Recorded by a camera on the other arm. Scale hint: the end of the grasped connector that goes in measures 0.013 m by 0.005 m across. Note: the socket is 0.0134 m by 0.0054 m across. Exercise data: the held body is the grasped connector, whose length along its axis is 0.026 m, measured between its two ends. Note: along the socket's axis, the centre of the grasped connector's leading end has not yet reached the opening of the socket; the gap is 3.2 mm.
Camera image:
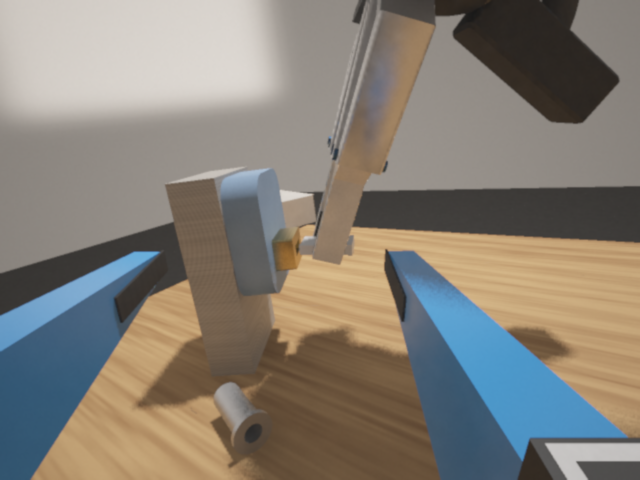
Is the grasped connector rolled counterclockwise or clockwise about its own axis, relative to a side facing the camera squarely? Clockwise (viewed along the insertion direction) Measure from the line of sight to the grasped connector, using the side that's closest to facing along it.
counterclockwise

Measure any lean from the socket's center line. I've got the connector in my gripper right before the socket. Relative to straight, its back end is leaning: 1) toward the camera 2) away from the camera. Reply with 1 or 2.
1

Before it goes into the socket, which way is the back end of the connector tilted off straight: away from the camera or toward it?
The back end is tilted 4° toward the camera.

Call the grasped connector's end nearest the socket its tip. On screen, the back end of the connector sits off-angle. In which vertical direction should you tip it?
Up

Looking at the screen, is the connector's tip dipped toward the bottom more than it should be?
No

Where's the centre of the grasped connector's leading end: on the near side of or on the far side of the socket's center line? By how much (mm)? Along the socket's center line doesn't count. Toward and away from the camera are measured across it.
Hard to tell from this view: somewhere between 16.0 mm to the near side and 3.0 mm to the near side. A closer look or another angle would help.
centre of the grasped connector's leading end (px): [302, 245]
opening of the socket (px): [297, 246]
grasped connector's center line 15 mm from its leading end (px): [331, 245]
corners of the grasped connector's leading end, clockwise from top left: [304, 236], [305, 245], [299, 255], [298, 245]
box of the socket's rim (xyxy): [295, 238, 300, 256]
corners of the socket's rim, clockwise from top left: [298, 238], [300, 247], [296, 256], [295, 246]
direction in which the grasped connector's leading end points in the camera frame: [-0.98, 0.02, 0.17]
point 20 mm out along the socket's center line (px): [336, 243]
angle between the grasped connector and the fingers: 72°
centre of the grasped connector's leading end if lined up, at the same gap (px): [303, 246]
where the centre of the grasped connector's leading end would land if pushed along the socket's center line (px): [295, 246]
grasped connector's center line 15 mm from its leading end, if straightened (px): [331, 242]
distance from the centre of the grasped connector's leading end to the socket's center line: 5.3 mm
